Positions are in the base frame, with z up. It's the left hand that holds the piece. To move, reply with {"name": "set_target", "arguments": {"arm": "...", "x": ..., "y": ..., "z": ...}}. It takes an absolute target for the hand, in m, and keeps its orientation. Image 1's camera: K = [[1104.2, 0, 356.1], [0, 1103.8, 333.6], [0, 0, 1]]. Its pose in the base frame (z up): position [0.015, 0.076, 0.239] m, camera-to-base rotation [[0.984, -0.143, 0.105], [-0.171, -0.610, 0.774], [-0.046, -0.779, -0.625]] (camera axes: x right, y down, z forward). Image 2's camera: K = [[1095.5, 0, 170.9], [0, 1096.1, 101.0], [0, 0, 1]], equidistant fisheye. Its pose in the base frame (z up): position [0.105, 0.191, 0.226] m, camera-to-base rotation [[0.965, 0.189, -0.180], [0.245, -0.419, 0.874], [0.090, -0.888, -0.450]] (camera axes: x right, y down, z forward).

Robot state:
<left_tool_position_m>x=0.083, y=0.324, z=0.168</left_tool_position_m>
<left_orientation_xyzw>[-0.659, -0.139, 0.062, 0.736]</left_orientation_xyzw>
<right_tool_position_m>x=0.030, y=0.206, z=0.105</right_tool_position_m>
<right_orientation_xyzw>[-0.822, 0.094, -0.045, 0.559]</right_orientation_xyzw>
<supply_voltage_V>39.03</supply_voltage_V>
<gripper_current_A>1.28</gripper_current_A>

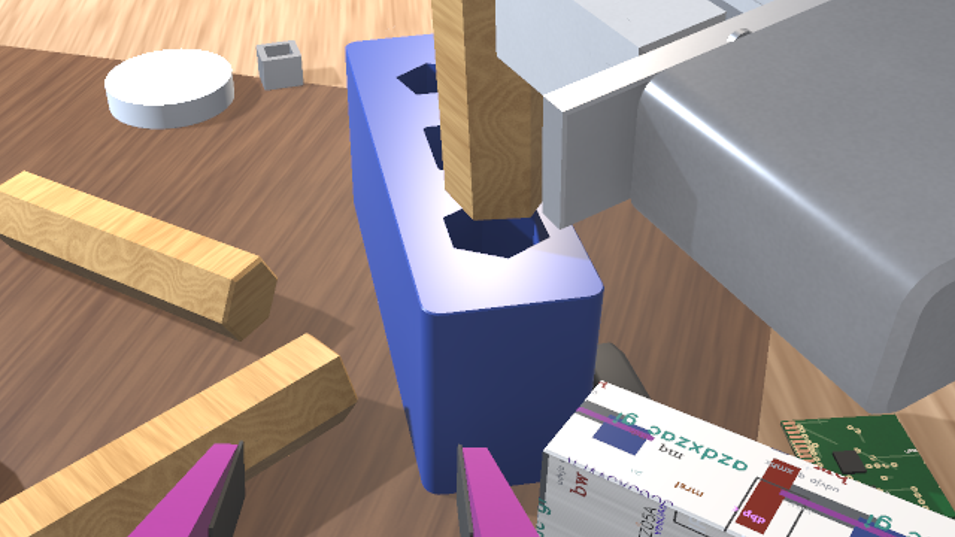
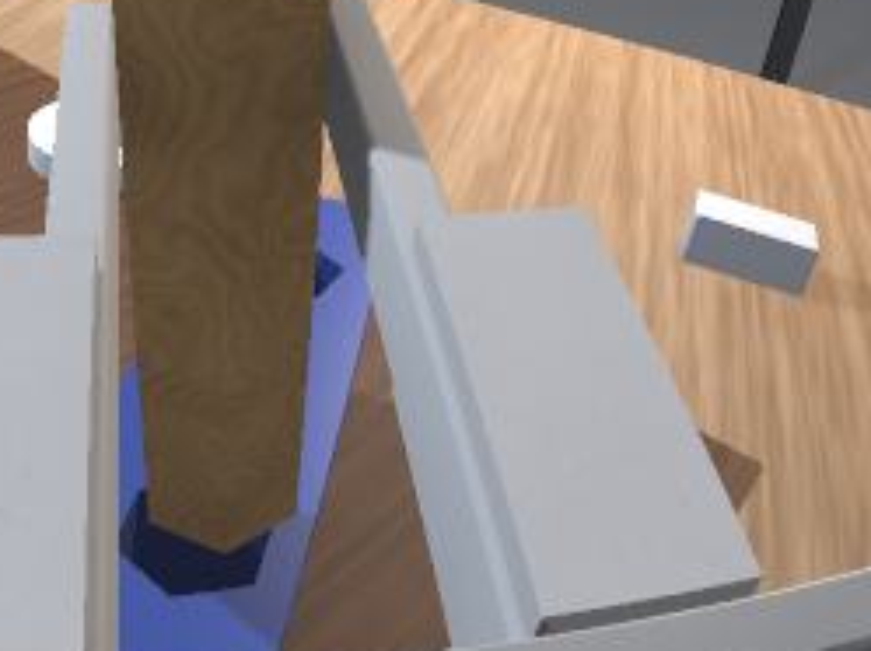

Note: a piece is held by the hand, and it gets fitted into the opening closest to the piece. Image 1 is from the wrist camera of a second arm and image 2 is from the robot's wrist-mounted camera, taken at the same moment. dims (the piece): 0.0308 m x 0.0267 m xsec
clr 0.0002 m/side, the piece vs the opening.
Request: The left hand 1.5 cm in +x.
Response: {"name": "set_target", "arguments": {"arm": "left", "x": 0.098, "y": 0.324, "z": 0.168}}
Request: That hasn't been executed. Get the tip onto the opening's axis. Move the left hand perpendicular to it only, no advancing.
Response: {"name": "set_target", "arguments": {"arm": "left", "x": 0.080, "y": 0.318, "z": 0.168}}
